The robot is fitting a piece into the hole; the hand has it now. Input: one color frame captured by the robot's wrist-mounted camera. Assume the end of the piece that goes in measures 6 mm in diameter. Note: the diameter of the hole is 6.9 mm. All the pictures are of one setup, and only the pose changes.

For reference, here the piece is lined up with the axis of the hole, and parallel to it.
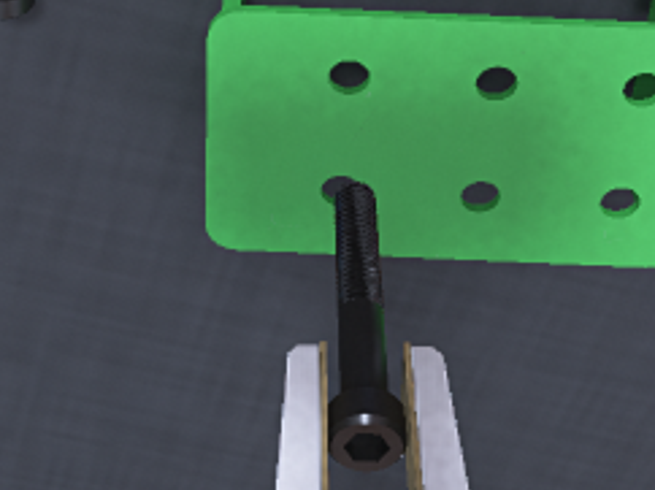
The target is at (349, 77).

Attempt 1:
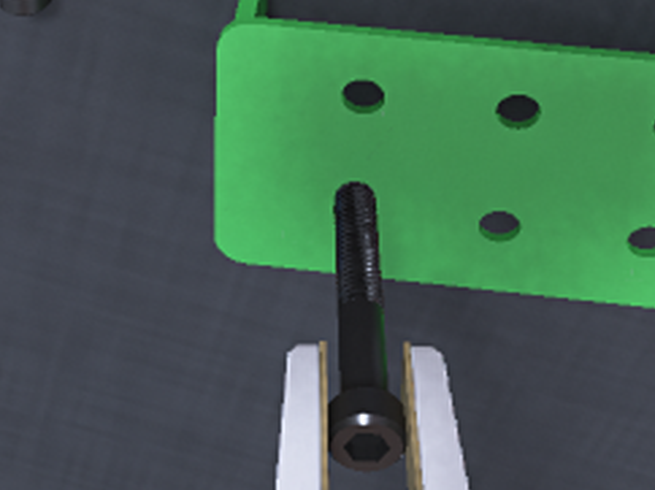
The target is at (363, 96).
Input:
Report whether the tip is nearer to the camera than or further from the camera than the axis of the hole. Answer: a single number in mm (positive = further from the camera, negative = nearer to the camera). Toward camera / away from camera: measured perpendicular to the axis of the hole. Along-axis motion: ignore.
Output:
+1.7
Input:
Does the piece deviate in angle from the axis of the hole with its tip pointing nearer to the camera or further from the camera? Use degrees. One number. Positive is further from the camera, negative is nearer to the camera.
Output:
+1
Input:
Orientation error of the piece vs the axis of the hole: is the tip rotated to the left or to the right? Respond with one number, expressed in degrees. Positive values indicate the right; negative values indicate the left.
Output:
-5
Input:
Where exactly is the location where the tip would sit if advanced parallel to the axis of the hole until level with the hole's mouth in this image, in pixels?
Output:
(361, 105)

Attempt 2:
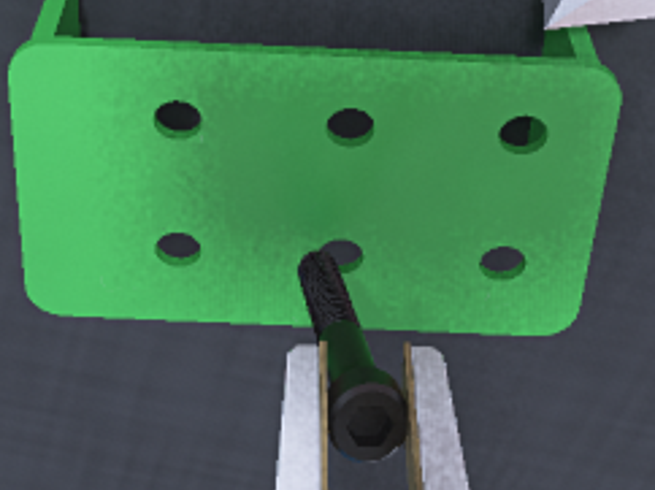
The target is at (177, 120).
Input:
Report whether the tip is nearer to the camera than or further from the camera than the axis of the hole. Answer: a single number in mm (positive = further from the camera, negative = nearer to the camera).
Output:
+21.6
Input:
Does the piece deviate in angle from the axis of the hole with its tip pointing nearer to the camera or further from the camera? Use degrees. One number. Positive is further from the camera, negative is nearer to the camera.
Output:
+22
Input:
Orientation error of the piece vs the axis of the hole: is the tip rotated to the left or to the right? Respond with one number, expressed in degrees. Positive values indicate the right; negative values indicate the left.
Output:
-7
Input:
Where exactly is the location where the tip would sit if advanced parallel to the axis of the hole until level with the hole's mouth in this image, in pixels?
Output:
(317, 245)

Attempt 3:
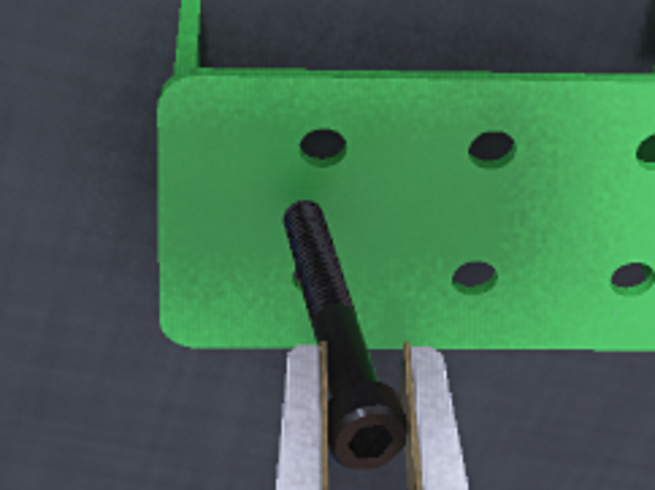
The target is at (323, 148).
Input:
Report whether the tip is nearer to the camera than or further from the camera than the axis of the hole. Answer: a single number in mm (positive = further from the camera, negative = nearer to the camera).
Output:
+9.8
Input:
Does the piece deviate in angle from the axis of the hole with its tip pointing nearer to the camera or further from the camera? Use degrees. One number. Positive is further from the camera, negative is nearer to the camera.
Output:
+4
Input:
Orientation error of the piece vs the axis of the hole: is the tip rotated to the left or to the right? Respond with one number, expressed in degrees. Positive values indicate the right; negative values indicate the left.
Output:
-9
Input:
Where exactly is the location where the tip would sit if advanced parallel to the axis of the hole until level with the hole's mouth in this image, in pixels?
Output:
(302, 204)

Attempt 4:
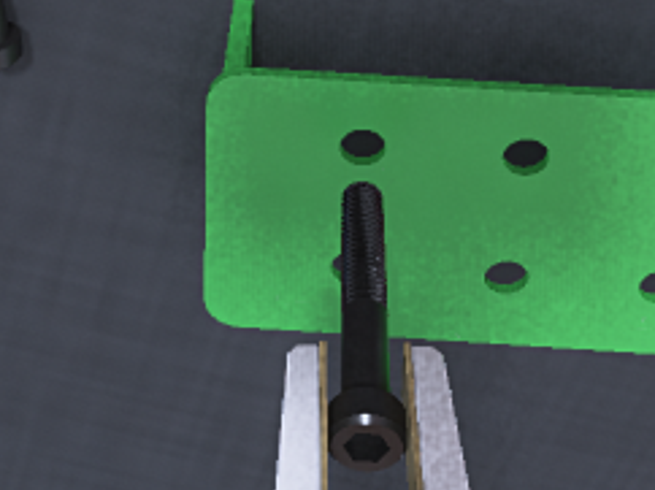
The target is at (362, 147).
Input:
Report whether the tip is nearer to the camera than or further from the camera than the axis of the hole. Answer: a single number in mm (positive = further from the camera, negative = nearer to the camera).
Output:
+1.7
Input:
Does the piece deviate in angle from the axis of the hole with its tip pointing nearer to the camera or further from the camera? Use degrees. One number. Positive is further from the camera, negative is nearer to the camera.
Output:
0
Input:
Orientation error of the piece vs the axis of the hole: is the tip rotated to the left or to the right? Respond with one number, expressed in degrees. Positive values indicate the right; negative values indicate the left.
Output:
0
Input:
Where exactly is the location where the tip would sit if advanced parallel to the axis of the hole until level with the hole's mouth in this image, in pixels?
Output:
(361, 156)

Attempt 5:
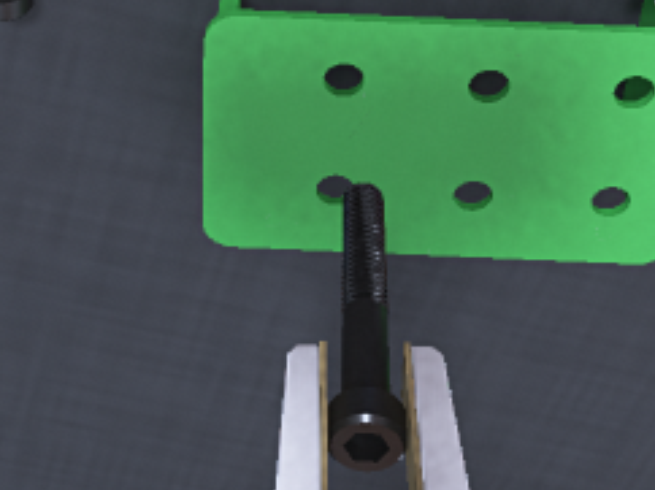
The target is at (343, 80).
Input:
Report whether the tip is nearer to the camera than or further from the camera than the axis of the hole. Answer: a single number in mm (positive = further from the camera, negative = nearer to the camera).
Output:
-2.4
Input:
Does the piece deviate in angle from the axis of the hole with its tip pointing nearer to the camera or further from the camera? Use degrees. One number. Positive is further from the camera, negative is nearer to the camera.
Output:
+2
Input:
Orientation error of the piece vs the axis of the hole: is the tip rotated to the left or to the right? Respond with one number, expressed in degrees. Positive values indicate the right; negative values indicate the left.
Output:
+2
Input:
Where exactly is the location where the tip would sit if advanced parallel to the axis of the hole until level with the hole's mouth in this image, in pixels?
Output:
(356, 68)

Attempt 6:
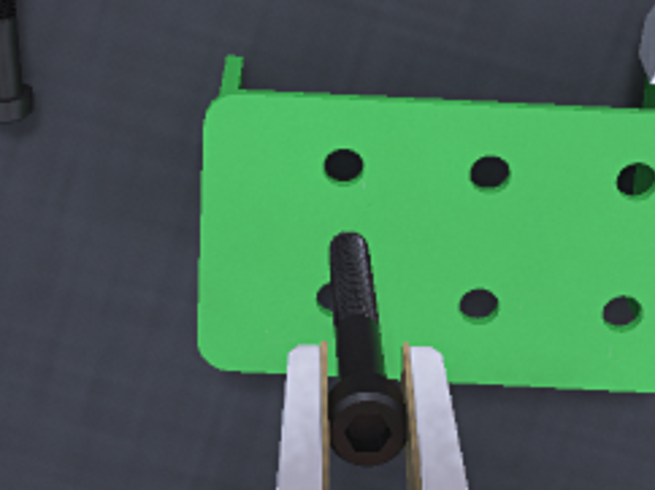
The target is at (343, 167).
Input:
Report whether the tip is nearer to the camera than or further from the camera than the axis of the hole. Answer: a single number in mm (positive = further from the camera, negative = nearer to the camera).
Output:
+0.3
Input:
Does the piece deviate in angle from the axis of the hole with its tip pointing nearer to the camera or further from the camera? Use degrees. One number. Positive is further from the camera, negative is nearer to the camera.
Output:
+1
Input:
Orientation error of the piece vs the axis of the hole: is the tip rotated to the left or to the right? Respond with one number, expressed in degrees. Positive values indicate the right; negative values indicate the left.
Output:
-1
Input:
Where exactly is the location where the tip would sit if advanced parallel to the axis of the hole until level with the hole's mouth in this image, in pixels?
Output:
(343, 169)

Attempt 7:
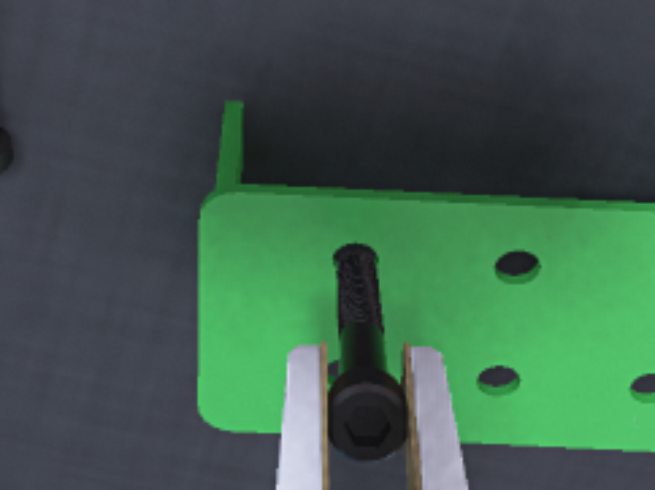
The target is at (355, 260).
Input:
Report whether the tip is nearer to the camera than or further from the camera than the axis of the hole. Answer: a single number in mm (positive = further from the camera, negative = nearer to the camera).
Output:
-2.7
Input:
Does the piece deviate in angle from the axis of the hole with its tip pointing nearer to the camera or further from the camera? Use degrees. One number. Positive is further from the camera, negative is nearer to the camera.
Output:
+22
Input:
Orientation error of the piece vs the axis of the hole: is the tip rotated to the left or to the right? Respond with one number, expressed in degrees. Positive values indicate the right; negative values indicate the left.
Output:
-1
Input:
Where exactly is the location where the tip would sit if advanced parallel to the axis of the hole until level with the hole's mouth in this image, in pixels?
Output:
(355, 246)
